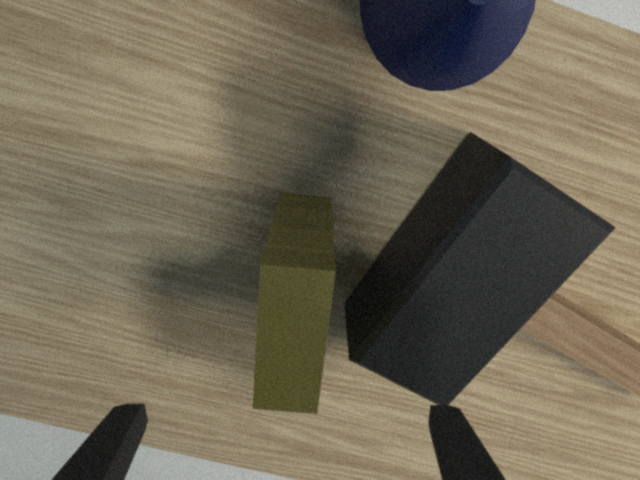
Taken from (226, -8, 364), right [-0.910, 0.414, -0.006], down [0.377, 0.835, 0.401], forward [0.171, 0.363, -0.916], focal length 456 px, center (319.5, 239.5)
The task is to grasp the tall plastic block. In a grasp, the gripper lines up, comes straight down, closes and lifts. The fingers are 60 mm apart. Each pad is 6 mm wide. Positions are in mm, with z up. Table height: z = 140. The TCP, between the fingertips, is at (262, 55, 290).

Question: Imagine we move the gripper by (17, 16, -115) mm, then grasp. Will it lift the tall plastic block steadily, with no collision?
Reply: Yes.

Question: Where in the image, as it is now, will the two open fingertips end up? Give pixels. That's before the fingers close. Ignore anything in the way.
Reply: (222, 261) and (351, 261)

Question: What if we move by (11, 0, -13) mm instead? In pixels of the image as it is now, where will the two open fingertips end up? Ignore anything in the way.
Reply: (128, 385) and (374, 386)

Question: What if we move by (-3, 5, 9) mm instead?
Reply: (157, 456) and (461, 458)

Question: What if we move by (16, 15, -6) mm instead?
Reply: (133, 459) and (380, 460)

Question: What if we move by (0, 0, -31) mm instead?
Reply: (186, 326) and (404, 327)

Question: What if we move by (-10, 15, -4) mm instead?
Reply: (227, 431) and (490, 433)

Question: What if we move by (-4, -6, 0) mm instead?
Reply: (144, 386) and (436, 388)

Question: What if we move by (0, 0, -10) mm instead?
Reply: (162, 378) and (419, 380)

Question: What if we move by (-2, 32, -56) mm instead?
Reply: (259, 354) and (430, 355)
